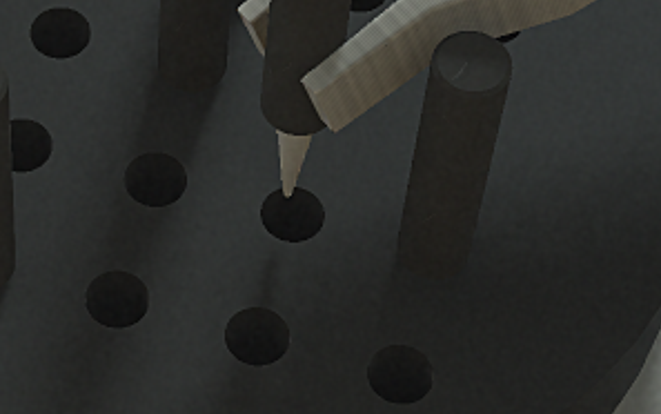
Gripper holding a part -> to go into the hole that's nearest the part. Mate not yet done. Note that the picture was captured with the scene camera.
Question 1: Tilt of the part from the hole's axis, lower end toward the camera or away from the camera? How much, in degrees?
0°
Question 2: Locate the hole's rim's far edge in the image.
(295, 186)
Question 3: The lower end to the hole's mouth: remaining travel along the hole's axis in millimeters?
8.6 mm
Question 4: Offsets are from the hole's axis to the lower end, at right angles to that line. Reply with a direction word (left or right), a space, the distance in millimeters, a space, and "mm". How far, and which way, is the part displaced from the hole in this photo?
left 1.5 mm
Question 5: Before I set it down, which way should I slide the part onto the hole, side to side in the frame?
Right
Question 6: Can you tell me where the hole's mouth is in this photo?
(292, 214)
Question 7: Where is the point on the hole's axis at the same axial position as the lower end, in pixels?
(295, 194)
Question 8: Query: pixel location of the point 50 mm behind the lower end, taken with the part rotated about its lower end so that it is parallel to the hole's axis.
(302, 68)
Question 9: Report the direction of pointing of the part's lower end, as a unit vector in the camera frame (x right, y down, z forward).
[0.07, 0.54, 0.84]
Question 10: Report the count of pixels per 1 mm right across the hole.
4.8
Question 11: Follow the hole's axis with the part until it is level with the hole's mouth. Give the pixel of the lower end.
(285, 212)
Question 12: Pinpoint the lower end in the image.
(287, 192)
